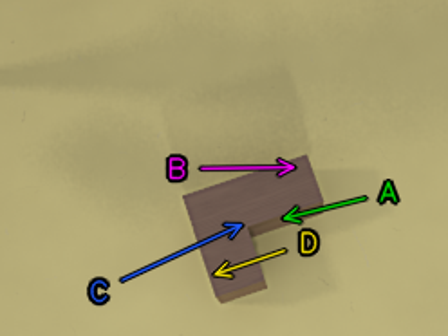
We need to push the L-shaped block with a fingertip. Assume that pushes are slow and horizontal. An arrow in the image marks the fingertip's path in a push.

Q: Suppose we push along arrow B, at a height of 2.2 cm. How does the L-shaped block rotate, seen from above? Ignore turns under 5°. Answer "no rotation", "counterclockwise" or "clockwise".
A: clockwise
